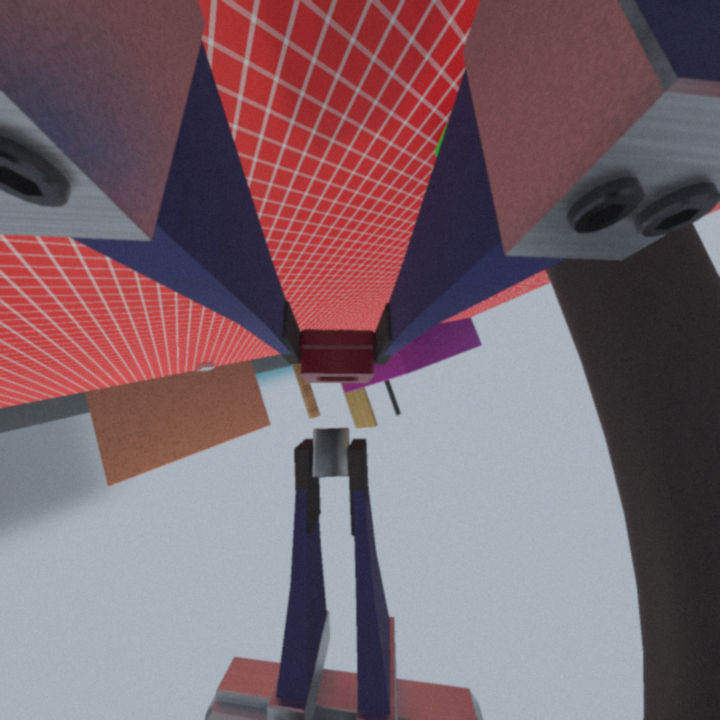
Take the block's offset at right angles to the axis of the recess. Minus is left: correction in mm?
3 mm
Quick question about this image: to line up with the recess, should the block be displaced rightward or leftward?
It should be displaced rightward.
